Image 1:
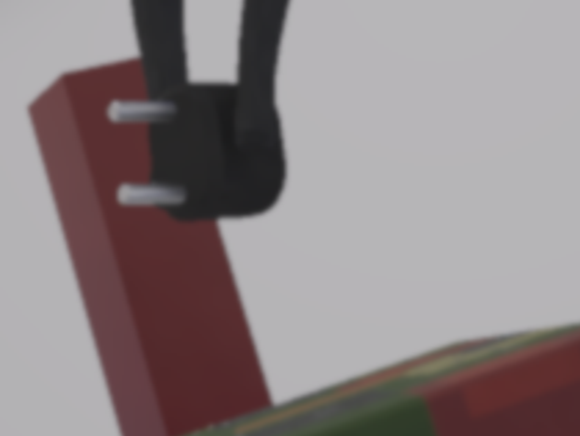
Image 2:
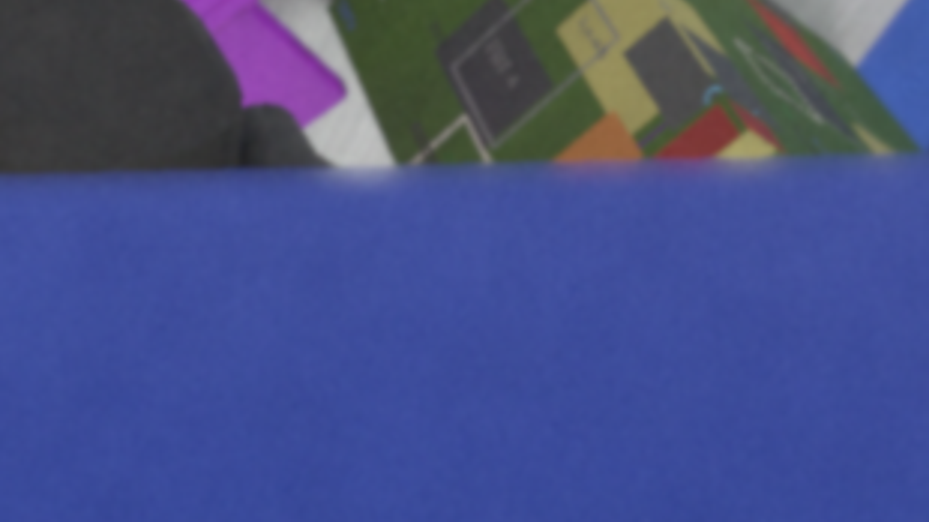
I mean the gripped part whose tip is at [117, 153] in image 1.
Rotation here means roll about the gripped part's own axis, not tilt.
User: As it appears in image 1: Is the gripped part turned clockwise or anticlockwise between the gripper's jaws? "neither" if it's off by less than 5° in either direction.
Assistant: clockwise
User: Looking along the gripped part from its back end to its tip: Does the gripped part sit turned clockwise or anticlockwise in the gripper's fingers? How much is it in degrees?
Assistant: anticlockwise, 13°
